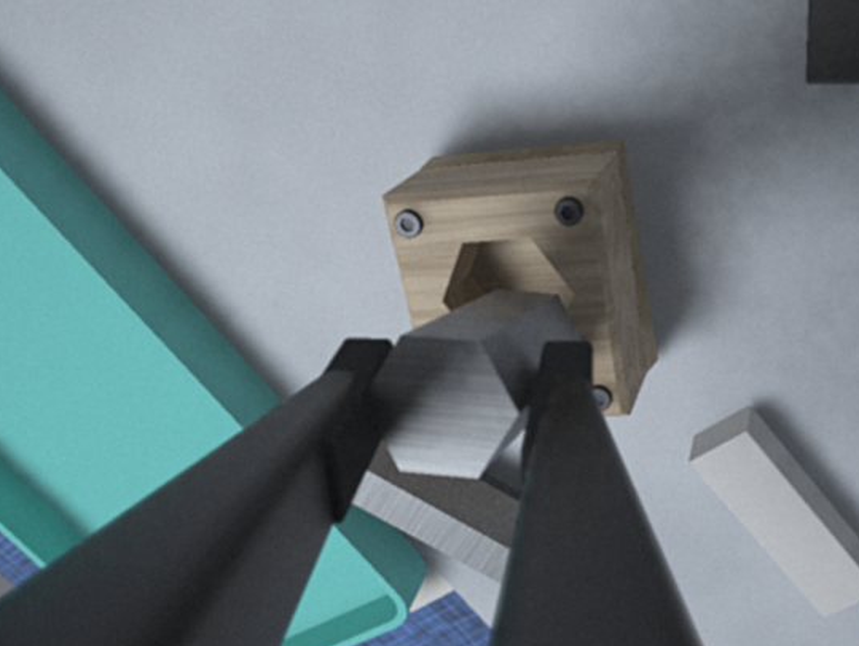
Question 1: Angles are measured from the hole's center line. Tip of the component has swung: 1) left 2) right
1
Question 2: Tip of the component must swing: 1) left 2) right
2
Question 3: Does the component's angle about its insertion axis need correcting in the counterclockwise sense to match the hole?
Yes.
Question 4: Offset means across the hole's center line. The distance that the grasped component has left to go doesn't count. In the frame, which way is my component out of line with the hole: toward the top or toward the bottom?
bottom
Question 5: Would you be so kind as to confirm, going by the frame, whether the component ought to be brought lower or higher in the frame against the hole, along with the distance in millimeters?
Higher, 7 mm
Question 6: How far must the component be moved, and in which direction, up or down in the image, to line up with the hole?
7 mm up
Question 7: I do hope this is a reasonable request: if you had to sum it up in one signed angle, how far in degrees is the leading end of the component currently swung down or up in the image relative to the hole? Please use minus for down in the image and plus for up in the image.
-13°
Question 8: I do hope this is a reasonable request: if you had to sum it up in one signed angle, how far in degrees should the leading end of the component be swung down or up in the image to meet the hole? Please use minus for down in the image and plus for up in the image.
+13°
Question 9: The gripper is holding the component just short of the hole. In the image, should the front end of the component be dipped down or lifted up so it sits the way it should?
up
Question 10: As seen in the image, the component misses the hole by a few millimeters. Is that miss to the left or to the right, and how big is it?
To the right, 6 mm
